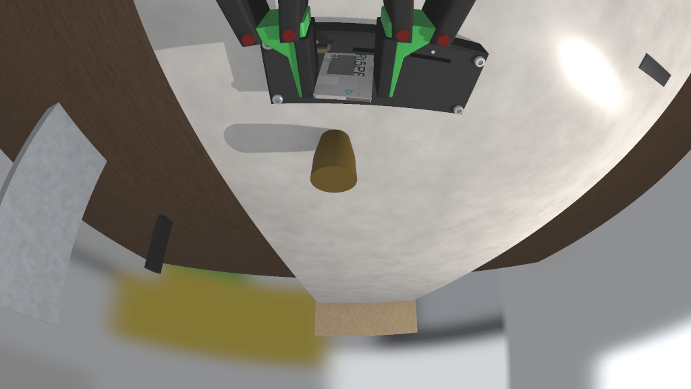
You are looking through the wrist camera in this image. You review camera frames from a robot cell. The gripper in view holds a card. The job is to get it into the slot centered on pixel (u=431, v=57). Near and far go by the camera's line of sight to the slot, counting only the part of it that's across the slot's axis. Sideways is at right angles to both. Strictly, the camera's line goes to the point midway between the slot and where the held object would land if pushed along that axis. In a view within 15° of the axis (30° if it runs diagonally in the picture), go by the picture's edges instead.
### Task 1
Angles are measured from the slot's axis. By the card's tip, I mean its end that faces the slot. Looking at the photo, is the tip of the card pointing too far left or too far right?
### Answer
It's pointing too far right.
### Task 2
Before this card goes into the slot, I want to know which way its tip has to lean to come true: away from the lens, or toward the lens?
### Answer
Away from the lens
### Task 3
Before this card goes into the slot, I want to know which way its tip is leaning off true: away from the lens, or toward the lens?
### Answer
Toward the lens
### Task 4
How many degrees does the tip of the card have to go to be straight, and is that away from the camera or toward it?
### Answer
4.2°, away from the camera
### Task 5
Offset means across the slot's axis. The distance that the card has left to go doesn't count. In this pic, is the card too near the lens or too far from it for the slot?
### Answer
Too near
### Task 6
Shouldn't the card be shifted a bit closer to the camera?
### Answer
No
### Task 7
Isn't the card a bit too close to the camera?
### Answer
Yes
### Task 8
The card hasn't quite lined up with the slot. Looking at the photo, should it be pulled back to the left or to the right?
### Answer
It should be pulled back to the right.
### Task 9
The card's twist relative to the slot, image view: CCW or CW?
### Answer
CCW
